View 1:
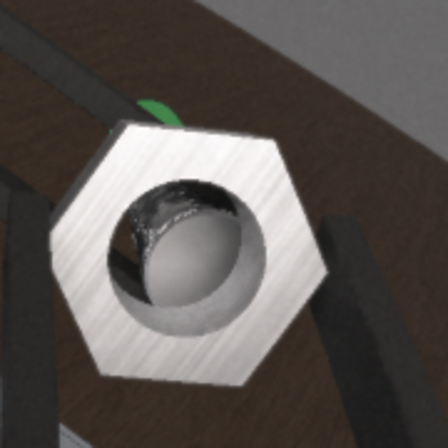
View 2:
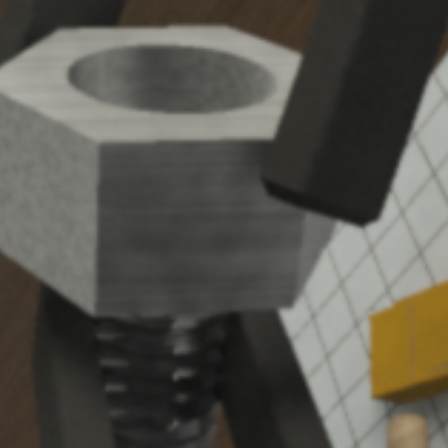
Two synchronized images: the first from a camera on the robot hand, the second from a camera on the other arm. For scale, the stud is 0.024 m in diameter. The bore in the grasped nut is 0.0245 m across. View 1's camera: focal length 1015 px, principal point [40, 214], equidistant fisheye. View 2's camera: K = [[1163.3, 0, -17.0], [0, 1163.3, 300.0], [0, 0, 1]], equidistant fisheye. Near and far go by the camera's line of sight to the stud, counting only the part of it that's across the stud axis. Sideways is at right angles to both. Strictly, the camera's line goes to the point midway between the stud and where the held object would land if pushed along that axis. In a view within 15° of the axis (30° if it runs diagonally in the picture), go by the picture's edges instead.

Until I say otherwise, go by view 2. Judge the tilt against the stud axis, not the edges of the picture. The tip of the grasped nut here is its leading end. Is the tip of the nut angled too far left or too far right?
Too far right
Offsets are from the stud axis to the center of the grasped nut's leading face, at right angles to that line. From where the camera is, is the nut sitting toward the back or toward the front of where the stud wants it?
front
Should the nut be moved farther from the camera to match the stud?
Yes
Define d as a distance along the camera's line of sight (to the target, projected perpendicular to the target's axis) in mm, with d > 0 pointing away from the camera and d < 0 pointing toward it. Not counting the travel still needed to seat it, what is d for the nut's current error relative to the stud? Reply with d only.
-11
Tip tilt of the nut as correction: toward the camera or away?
As correction, the tip should be tilted 3° toward the camera.
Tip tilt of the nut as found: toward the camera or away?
As found, the tip is tilted 3° away from the camera.
